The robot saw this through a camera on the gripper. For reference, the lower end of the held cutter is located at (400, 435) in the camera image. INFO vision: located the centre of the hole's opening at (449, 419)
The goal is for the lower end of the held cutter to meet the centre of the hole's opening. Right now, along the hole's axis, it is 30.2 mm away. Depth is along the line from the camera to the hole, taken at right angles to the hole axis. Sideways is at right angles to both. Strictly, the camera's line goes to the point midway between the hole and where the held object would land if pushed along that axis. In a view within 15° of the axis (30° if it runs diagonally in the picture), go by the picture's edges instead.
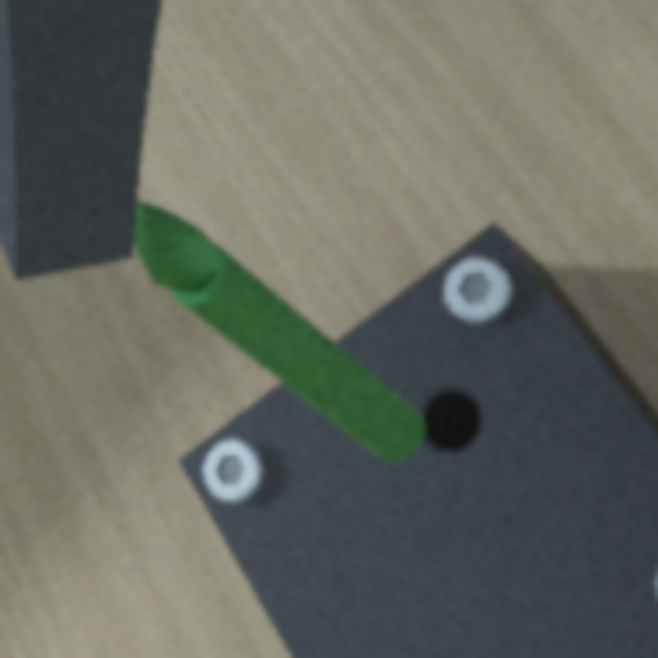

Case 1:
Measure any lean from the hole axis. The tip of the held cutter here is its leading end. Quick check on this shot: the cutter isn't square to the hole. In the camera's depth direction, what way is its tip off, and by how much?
Toward the camera, 15°

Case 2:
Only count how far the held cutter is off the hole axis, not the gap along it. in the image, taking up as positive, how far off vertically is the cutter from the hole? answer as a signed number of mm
-3.4 mm

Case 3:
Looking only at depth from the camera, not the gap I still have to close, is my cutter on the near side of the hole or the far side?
It's on the near side.

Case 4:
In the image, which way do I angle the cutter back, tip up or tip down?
Tip up

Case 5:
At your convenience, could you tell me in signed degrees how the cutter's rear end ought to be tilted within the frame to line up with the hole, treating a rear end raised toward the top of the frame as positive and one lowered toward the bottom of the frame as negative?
-9°
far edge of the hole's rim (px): (423, 407)
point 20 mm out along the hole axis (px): (383, 387)
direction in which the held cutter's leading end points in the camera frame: [0.62, 0.47, 0.63]
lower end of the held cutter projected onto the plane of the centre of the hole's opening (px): (500, 479)
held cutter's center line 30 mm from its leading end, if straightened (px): (259, 375)
